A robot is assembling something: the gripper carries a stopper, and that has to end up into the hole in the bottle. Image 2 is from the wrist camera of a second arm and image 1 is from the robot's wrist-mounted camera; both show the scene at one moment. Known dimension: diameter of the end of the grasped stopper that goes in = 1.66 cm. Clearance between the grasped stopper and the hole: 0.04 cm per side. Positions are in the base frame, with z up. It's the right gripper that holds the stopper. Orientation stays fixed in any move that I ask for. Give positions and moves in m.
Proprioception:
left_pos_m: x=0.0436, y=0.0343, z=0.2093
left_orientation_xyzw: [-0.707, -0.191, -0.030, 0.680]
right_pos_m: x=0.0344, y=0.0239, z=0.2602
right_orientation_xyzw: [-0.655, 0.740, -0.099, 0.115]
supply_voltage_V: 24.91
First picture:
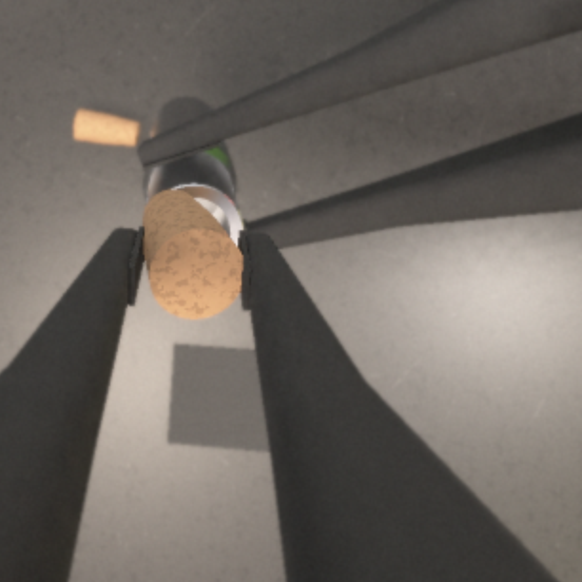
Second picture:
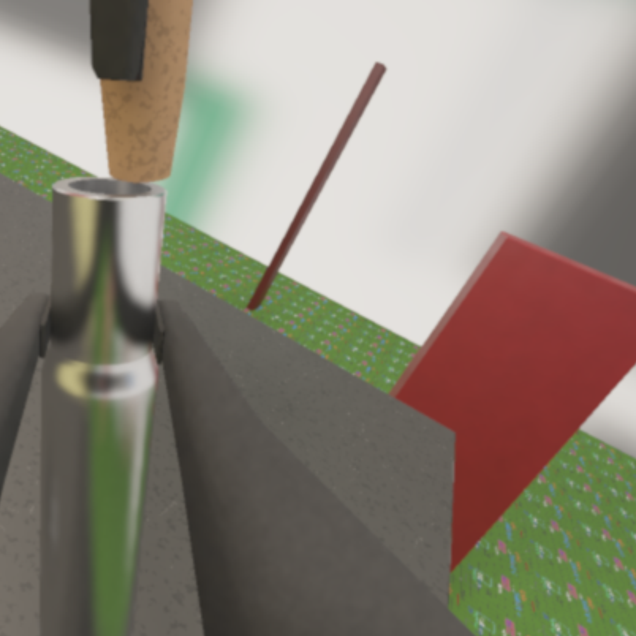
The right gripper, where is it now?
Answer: x=0.0344, y=0.0239, z=0.2602
